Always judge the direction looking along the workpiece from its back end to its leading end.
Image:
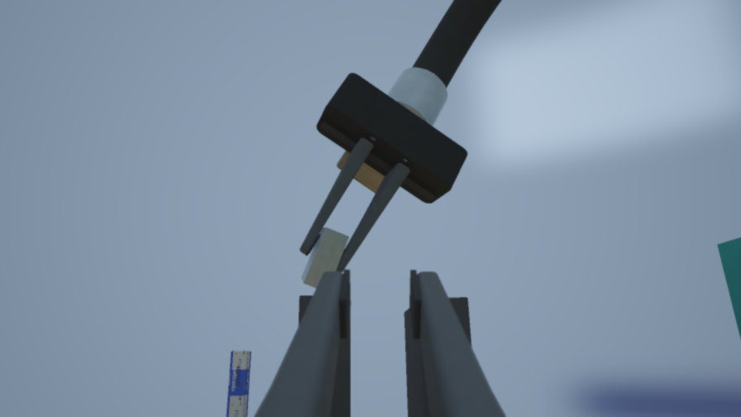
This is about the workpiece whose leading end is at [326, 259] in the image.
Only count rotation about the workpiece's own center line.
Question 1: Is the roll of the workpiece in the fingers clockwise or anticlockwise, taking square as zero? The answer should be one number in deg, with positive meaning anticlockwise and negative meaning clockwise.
-10
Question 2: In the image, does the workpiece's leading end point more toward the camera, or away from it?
Toward
